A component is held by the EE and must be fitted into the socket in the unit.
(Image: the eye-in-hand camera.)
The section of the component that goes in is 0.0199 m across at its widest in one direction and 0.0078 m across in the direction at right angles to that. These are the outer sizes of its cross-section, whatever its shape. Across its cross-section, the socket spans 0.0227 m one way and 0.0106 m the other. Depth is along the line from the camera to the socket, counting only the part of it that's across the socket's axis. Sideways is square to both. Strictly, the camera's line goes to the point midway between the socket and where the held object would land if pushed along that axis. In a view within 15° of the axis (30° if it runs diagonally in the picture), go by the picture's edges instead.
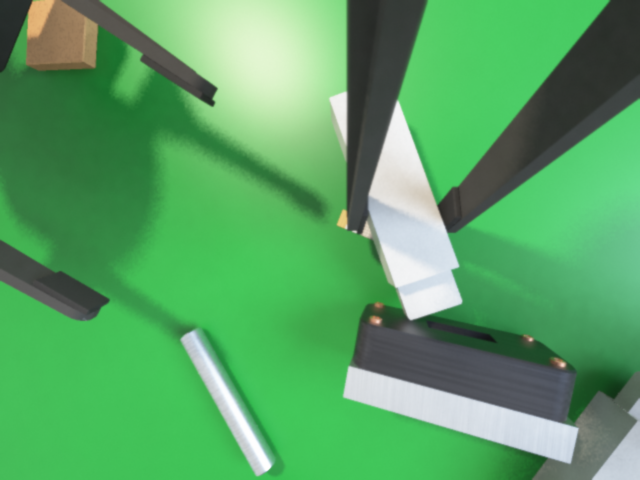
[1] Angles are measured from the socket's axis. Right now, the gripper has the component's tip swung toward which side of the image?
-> Right

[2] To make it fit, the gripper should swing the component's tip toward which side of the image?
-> Left

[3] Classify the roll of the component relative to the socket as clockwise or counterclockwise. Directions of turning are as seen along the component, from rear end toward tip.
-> Counterclockwise

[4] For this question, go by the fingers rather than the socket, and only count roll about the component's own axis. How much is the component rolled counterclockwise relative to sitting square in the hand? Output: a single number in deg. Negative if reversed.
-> -3

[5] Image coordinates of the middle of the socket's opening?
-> [459, 331]

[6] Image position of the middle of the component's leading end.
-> [433, 310]

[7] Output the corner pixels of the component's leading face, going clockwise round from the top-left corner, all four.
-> [406, 316], [454, 300], [461, 303], [410, 320]

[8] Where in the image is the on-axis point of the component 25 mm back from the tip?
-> [410, 246]

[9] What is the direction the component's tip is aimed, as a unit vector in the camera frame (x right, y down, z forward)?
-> [0.32, 0.94, -0.07]

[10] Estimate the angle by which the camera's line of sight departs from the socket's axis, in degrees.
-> 77

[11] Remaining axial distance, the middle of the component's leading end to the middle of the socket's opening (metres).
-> 0.0050 m

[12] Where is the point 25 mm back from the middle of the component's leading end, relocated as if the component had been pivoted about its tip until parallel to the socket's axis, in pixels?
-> [445, 243]

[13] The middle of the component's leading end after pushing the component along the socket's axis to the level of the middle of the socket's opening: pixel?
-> [430, 323]
